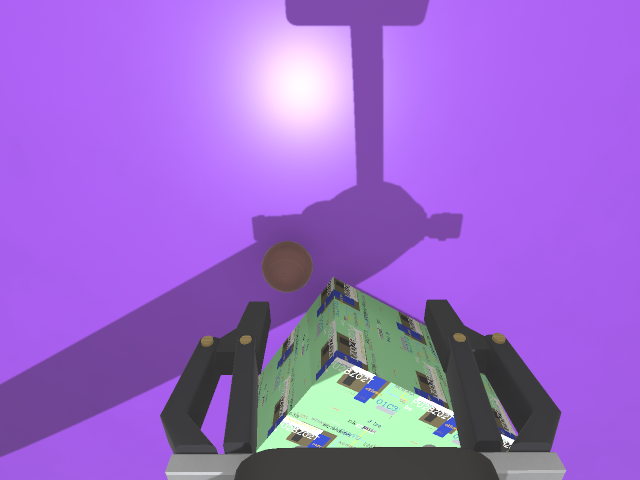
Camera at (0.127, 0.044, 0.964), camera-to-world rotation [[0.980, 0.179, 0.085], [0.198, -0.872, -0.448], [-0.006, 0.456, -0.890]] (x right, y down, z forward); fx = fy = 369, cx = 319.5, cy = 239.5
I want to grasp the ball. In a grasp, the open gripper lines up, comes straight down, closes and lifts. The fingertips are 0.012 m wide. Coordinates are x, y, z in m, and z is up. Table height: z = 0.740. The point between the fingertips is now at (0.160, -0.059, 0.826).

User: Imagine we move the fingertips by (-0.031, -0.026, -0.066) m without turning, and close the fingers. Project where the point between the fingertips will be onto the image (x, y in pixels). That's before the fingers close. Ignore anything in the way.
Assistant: (285, 271)

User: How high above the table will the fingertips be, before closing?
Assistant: 0.020 m

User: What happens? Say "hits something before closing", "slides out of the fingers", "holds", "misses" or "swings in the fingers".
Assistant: holds

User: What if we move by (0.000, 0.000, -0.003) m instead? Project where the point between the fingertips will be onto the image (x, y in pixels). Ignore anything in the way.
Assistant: (346, 306)

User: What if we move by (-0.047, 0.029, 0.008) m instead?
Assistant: (251, 248)
